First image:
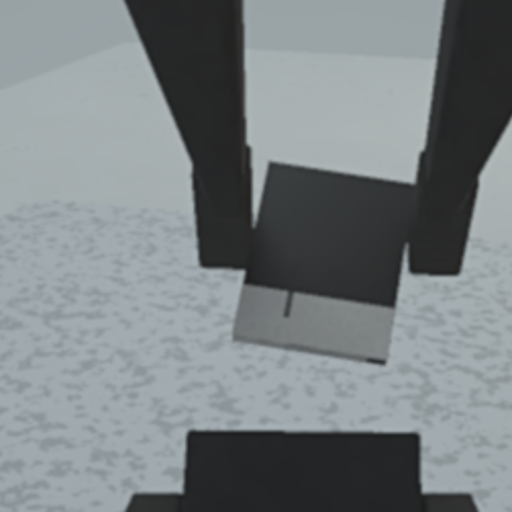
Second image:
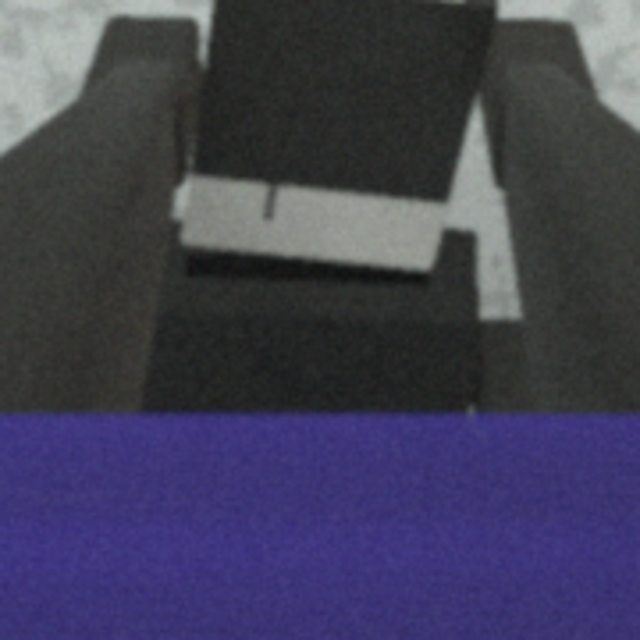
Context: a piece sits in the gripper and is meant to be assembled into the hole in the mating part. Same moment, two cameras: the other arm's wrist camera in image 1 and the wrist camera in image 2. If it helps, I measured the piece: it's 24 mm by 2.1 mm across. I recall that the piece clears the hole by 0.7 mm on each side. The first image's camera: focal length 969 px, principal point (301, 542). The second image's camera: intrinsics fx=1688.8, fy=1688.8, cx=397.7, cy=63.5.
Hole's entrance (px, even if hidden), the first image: (304, 447)
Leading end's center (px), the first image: (309, 351)
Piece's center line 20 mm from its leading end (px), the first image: (330, 238)
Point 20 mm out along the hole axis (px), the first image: (307, 333)
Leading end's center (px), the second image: (307, 250)
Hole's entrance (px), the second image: (307, 266)
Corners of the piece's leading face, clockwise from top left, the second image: (182, 229), (430, 256), (431, 272), (180, 245)
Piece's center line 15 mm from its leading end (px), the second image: (330, 133)
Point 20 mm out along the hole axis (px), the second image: (306, 120)
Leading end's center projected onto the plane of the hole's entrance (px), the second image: (308, 335)
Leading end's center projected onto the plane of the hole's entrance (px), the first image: (307, 422)

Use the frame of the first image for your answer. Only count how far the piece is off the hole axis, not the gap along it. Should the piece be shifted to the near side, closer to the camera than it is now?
No

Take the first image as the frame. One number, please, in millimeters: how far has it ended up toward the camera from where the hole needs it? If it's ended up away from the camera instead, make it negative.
+10 mm

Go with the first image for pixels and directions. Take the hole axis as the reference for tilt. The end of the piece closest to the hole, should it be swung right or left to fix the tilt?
It should be swung right.

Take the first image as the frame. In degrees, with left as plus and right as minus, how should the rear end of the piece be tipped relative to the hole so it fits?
+8°

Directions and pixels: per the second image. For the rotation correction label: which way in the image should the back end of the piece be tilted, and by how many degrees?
Left, 8°
